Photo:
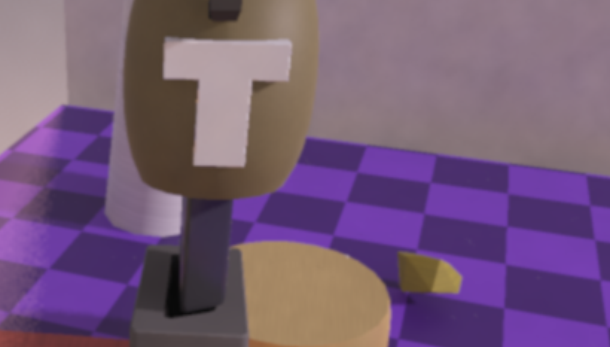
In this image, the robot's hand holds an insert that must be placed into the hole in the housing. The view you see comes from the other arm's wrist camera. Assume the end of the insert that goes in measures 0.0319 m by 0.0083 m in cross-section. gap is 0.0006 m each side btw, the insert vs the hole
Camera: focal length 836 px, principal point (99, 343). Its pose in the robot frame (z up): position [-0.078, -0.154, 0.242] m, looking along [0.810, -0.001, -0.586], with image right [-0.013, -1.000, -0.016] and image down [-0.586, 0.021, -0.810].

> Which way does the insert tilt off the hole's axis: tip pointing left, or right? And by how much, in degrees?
left, 1 deg
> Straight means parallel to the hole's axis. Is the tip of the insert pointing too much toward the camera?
No
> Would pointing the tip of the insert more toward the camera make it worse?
No
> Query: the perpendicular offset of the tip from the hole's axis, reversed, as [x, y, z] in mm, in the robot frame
[-1.3, 1.8, 0.2]
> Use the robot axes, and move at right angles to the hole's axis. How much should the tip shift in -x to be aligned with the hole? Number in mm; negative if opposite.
1.3
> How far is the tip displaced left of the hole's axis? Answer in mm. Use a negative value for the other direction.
-1.6
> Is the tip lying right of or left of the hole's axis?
right
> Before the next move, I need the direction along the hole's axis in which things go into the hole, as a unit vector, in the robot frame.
[-0.16, 0.02, -0.99]
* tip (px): (200, 278)
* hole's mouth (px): (191, 284)
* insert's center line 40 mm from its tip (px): (215, 66)
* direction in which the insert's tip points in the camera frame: [0.00, 0.88, 0.48]
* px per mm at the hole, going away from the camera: 2.0
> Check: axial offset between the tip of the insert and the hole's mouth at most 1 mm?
yes
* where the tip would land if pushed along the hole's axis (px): (200, 281)
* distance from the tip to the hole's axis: 2.3 mm
